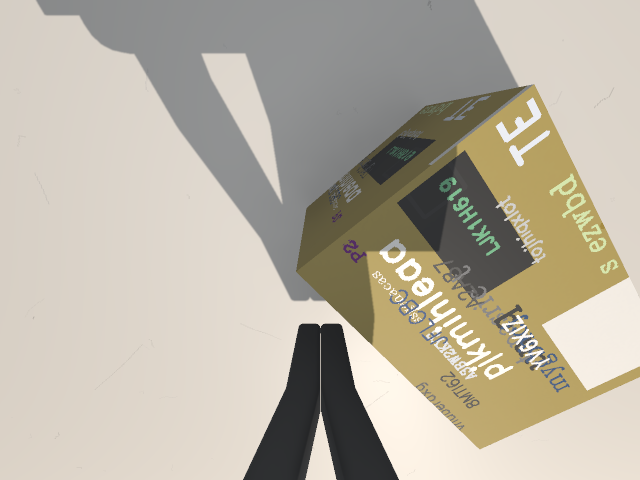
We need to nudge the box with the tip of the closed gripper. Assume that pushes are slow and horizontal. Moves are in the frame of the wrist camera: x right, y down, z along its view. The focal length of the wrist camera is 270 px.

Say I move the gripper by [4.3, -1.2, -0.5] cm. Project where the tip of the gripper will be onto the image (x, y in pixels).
[428, 312]

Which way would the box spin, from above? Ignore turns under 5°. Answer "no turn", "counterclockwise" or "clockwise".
counterclockwise

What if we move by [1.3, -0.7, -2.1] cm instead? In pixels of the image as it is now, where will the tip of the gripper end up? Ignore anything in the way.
[358, 340]
